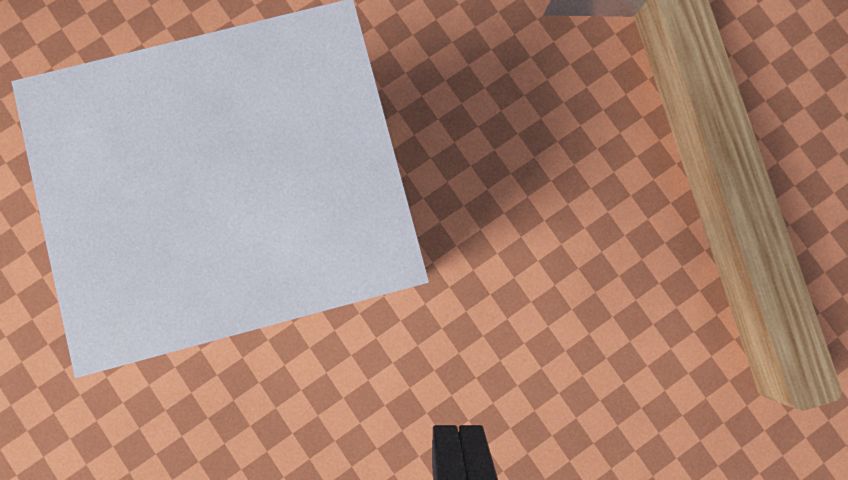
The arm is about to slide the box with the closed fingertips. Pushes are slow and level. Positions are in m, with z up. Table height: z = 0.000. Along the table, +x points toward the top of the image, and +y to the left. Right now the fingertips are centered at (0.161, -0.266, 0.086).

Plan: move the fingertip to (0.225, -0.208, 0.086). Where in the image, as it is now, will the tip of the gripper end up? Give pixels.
(277, 239)

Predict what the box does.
It slides along with almost no turn.

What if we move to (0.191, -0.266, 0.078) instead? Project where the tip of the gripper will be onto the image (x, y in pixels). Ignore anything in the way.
(454, 344)

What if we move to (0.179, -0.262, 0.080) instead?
(443, 382)
